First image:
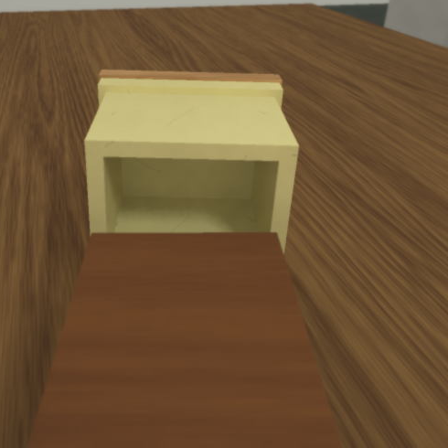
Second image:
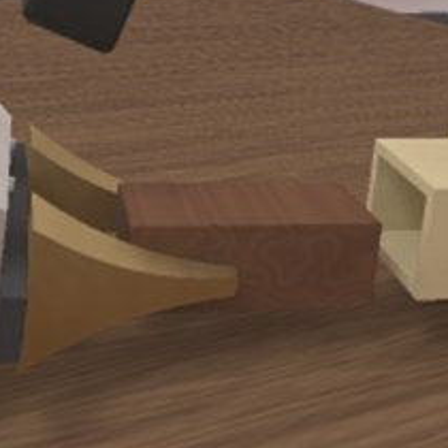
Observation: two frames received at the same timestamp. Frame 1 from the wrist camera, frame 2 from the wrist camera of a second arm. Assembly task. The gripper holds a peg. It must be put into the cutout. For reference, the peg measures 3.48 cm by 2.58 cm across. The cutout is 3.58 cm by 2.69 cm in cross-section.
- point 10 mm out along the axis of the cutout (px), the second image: [363, 215]

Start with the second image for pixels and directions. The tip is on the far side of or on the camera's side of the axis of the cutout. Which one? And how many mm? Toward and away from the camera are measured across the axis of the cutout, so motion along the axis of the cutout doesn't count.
far side, 4.3 mm

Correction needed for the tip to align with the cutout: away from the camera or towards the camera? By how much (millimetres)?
towards, 4.3 mm
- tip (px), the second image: [356, 241]

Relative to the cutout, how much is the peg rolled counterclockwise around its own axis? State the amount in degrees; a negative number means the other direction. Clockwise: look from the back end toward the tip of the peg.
2
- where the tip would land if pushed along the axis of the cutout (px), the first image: [184, 246]
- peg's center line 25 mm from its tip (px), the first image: [184, 410]
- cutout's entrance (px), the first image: [189, 213]
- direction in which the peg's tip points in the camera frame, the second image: [0.97, 0.00, 0.22]
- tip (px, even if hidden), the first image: [184, 283]

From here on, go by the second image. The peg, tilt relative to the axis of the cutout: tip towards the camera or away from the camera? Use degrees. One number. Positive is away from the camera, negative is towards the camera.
0

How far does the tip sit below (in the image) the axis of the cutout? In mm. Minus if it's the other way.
7.5

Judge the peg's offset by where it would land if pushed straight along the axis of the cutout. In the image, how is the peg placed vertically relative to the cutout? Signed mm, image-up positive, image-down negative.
-7.5 mm
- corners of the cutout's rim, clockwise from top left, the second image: [378, 153], [427, 196], [413, 282], [367, 231]
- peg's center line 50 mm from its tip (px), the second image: [194, 244]
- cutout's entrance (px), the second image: [395, 215]

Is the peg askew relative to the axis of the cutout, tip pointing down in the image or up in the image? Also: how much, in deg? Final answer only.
down, 1°
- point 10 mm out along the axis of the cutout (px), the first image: [189, 245]
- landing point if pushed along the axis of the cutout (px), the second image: [390, 240]
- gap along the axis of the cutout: 11.0 mm
